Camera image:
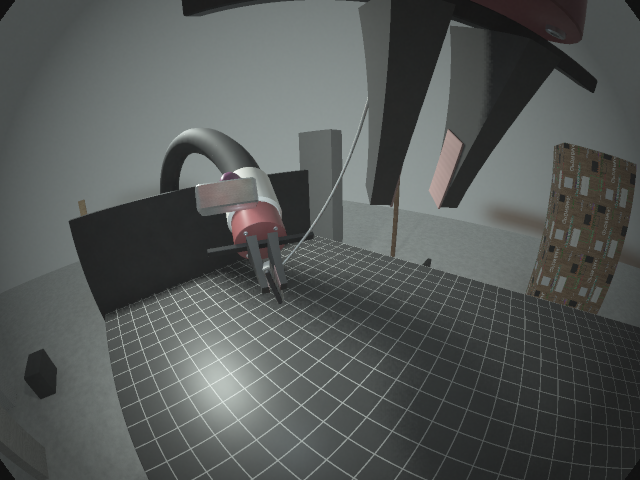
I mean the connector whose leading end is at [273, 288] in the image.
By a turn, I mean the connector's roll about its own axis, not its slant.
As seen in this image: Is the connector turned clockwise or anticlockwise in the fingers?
anticlockwise
